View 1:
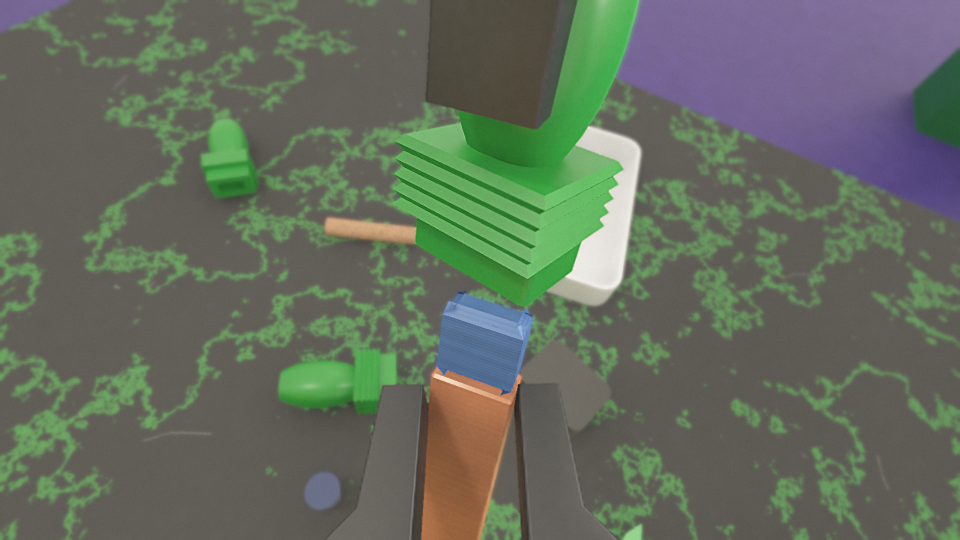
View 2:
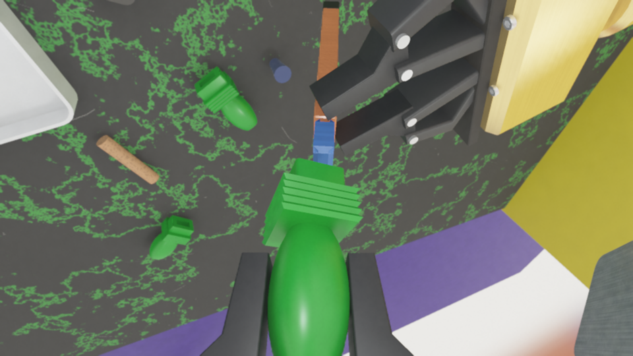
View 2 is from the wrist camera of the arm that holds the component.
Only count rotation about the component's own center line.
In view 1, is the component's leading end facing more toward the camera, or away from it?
Away
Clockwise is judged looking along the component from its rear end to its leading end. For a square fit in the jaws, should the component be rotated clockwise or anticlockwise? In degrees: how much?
19.0° anticlockwise
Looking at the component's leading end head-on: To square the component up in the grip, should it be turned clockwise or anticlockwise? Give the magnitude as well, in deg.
19.0° clockwise
